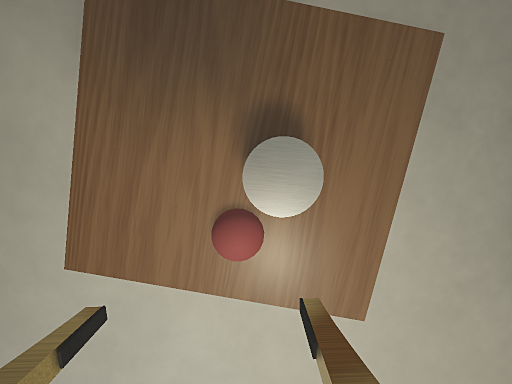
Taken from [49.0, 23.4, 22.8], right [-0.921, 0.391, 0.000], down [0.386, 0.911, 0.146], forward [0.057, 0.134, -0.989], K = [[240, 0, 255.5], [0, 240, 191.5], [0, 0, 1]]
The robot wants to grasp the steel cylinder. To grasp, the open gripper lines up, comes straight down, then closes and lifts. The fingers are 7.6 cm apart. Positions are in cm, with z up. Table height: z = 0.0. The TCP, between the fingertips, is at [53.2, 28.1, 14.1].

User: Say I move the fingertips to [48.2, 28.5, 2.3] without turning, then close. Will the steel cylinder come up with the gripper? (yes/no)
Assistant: no

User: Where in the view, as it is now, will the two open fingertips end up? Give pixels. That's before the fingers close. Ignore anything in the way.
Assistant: [243, 209] and [330, 205]

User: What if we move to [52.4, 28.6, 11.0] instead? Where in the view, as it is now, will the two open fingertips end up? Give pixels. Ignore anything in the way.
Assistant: [162, 276] and [306, 270]

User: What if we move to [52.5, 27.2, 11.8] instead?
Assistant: [141, 262] and [299, 255]

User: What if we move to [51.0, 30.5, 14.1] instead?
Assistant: [185, 343] and [374, 336]
